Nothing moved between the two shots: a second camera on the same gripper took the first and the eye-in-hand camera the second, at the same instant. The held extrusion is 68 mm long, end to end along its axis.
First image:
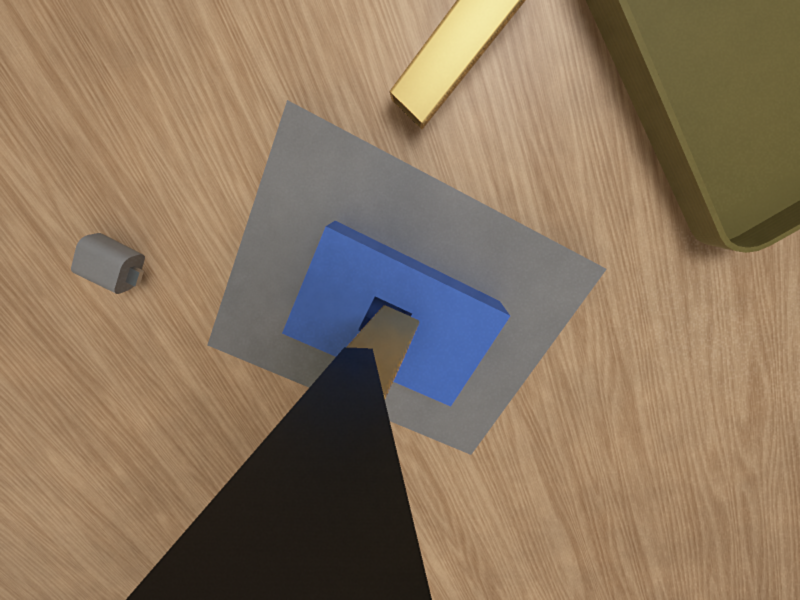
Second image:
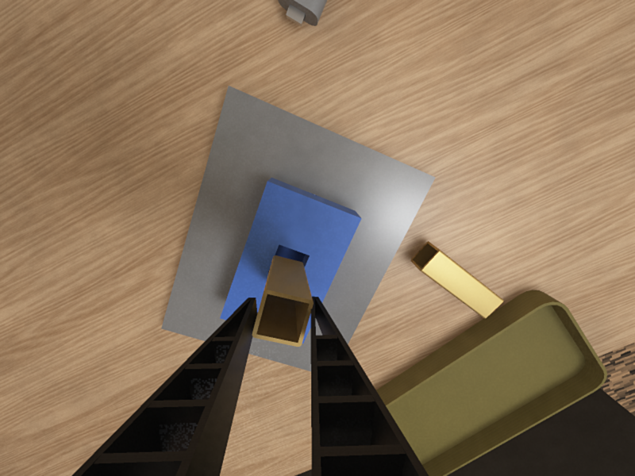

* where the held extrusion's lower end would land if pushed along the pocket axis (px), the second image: [285, 271]

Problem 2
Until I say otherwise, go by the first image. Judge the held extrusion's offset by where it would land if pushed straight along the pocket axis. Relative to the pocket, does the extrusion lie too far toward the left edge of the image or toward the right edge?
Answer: It lies too far toward the right edge.

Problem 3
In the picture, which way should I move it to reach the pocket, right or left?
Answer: left
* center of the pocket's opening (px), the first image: [384, 322]
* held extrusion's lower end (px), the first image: [394, 329]
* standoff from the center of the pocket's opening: 3.1 mm
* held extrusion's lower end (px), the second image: [284, 273]

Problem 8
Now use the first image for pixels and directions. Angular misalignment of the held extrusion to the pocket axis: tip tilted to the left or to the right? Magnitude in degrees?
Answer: right, 10.9°

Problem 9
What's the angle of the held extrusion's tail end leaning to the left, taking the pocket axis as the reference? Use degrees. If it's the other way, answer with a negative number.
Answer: +10.9
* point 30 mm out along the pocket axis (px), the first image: [380, 350]

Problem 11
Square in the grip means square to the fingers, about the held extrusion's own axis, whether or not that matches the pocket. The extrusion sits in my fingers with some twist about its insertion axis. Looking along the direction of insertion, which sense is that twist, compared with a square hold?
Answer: Clockwise

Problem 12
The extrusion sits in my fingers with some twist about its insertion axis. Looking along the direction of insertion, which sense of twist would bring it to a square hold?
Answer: Counterclockwise
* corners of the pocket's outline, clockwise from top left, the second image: [279, 244], [309, 255], [298, 282], [268, 272]
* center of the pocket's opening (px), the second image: [288, 264]

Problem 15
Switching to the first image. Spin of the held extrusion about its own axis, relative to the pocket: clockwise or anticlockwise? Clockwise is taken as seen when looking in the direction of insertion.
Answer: anticlockwise

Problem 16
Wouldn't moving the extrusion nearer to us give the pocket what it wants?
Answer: Yes

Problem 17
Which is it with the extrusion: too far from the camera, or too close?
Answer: Too far from the camera, 2.2 mm.
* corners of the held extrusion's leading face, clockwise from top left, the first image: [383, 304], [420, 320], [405, 354], [370, 338]
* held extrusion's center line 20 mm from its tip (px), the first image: [384, 345]
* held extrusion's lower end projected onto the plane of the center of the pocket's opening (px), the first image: [394, 327]
